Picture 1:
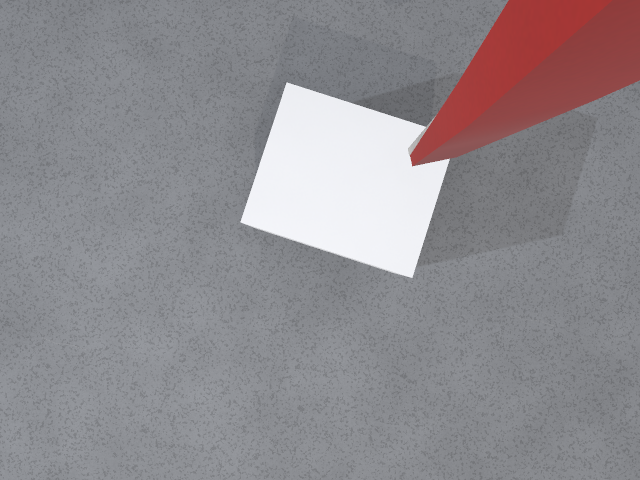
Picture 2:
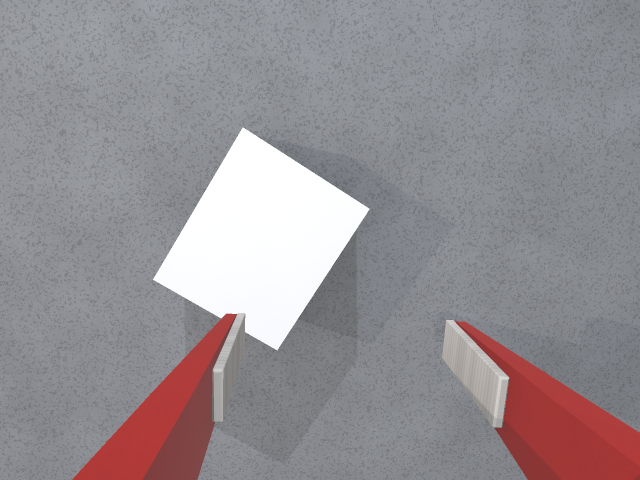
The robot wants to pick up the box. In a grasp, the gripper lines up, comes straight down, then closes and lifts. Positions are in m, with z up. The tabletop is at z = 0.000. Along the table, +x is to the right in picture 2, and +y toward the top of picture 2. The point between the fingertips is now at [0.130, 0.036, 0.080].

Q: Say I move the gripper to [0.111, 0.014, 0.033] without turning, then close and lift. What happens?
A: It slips out as the fingers close.
